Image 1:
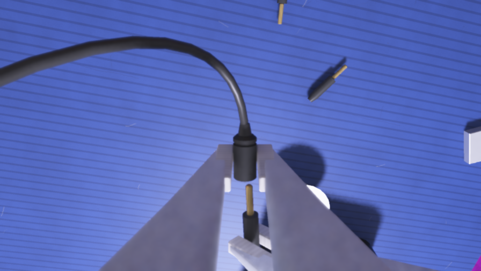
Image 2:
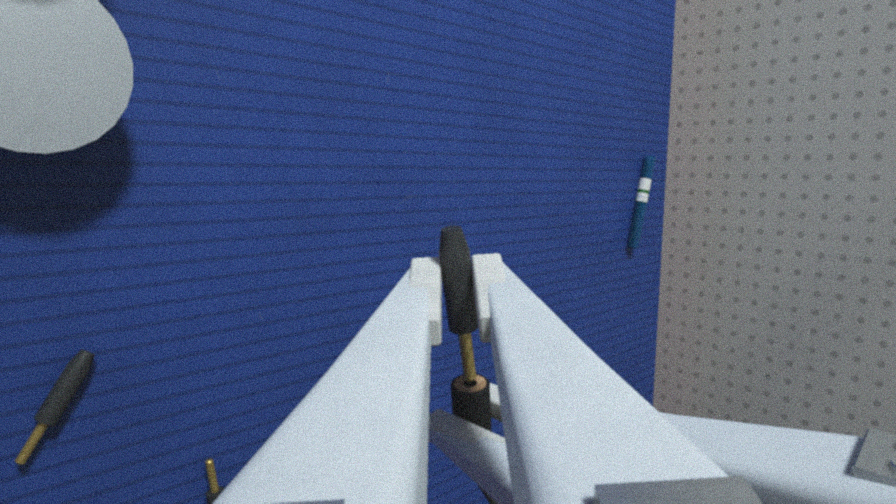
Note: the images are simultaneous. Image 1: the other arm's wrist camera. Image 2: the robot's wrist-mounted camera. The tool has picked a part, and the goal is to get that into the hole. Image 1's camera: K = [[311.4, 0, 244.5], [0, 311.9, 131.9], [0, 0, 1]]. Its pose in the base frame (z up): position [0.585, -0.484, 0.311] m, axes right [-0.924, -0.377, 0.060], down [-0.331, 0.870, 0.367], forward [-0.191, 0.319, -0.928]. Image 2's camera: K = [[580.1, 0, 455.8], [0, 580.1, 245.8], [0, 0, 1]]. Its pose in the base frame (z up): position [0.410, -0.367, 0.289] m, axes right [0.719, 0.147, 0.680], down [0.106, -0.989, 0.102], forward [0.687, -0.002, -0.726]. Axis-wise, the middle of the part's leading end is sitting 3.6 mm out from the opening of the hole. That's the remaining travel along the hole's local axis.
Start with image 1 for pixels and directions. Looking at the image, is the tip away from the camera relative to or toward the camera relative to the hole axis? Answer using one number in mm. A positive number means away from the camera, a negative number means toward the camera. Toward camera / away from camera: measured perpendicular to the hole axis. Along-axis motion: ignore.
-2
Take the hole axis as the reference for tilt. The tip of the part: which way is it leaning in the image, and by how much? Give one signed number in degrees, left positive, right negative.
2°
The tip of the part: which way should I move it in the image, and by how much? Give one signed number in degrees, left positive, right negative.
-2°
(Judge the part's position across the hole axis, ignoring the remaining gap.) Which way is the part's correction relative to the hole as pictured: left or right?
Left
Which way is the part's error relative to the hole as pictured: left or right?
Right
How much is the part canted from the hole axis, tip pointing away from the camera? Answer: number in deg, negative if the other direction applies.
-3
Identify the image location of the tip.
(248,185)
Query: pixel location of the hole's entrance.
(245,177)
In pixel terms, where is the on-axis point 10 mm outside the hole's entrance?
(245,194)
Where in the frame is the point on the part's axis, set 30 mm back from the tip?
(251,232)
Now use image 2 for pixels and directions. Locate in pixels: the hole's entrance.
(470,383)
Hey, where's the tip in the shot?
(470,378)
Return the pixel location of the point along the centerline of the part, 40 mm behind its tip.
(454,259)
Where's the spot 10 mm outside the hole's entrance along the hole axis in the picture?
(468,355)
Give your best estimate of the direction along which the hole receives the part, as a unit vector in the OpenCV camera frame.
[0.05, 0.94, 0.34]
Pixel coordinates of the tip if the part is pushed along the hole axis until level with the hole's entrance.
(470,388)
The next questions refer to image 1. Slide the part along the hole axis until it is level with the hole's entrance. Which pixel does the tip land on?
(248,178)
